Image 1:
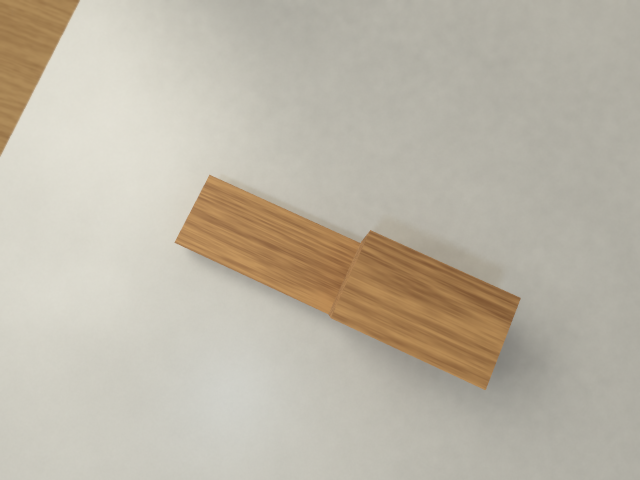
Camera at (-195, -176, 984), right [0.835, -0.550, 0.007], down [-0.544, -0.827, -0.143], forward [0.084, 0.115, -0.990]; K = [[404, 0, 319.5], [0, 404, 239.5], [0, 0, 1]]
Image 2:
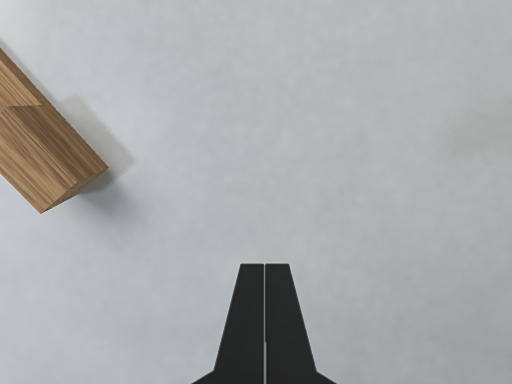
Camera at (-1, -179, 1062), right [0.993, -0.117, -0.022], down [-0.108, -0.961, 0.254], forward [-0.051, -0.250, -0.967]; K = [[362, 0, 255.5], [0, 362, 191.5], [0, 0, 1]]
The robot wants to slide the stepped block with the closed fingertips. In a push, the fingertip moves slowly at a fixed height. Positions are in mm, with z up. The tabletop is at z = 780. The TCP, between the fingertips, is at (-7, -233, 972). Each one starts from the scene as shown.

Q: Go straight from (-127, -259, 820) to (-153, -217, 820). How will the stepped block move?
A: It slides along with almost no turn.

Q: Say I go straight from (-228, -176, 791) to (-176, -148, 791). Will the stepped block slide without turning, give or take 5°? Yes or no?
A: No

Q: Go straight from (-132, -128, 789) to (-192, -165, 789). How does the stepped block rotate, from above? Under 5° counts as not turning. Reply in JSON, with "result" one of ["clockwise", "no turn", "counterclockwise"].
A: {"result": "counterclockwise"}

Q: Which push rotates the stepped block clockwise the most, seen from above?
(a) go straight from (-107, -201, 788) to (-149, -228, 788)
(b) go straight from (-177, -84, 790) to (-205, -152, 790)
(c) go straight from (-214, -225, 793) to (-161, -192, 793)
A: (a)

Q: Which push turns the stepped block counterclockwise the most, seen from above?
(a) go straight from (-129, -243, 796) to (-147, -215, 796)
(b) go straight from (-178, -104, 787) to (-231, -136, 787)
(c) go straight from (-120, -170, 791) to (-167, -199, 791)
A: (b)

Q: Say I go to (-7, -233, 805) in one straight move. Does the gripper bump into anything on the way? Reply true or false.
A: false

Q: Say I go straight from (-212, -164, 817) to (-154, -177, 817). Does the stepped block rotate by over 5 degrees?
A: Yes.

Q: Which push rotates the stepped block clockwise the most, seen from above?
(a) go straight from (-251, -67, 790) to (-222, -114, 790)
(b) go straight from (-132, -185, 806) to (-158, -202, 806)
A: (b)

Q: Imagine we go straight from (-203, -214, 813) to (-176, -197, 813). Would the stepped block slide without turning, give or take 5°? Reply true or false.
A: false

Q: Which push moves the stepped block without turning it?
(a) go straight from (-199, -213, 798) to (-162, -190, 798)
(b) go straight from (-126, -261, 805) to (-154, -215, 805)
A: (b)
